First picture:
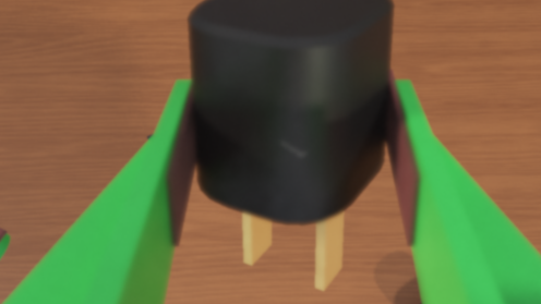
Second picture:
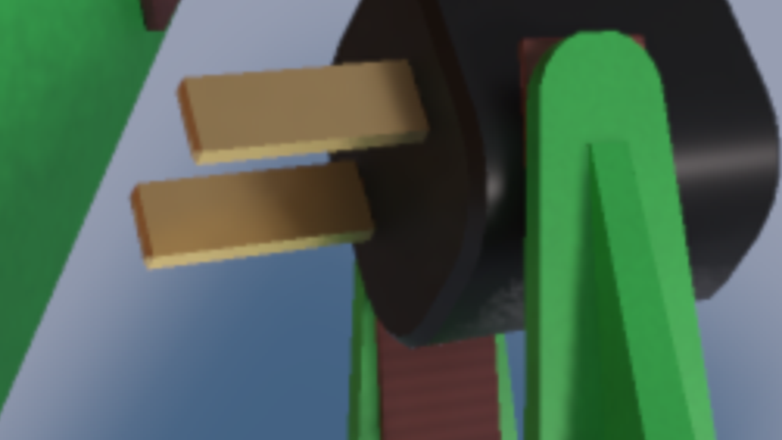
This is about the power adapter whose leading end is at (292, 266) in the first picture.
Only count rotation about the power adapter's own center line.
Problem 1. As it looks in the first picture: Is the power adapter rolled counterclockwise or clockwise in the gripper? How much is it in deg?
Clockwise, 28.3°
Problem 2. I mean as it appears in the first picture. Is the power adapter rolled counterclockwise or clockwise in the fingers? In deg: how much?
Clockwise, 28.3°
